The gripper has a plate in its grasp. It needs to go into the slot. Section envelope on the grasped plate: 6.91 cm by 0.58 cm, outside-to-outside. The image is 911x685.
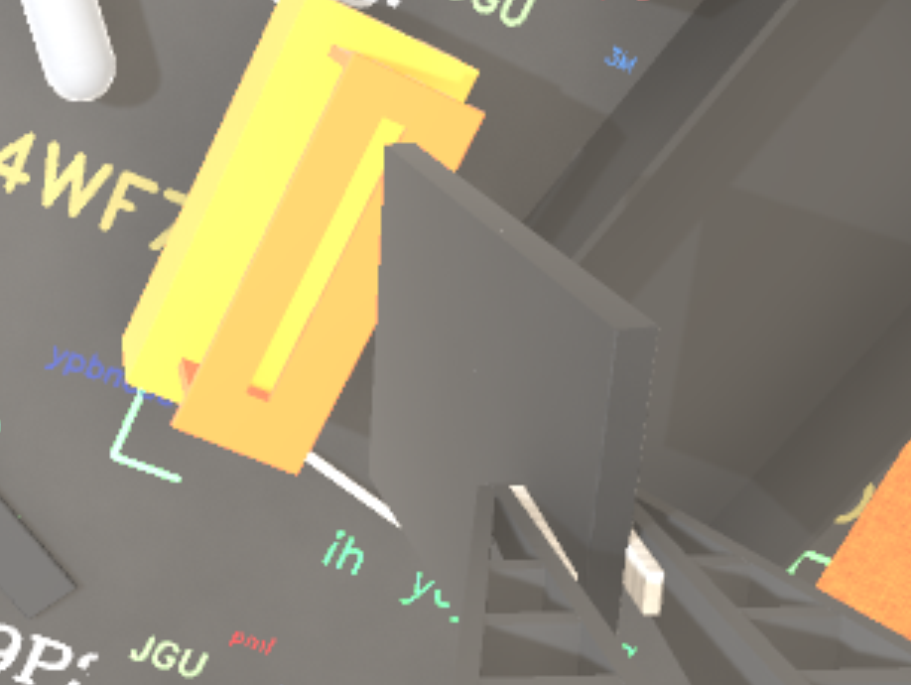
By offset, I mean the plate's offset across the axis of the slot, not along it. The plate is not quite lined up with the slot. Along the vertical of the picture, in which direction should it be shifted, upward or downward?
Downward

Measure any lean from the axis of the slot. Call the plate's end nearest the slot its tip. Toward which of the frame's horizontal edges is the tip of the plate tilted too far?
Toward the top edge

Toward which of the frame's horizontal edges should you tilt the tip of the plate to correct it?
Toward the bottom edge

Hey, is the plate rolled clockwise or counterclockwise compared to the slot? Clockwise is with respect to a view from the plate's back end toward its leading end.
counterclockwise

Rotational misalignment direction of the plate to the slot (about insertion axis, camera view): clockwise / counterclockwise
counterclockwise

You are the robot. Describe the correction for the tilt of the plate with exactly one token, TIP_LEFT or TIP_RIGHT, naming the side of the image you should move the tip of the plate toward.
TIP_RIGHT

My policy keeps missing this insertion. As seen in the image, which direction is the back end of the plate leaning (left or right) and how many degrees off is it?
Right, 5 degrees

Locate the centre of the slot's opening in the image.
[324, 264]

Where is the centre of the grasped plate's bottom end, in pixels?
[390, 317]

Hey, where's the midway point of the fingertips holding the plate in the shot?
[552, 502]

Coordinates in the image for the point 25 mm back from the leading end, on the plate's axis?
[432, 367]

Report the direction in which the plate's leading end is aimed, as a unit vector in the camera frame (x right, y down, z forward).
[-0.19, -0.38, 0.90]

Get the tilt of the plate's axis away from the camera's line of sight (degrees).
28

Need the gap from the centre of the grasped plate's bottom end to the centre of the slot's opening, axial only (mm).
40.5

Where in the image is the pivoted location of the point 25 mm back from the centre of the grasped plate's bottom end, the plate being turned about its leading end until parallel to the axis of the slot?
[421, 362]

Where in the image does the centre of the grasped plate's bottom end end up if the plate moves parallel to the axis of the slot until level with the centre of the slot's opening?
[349, 258]
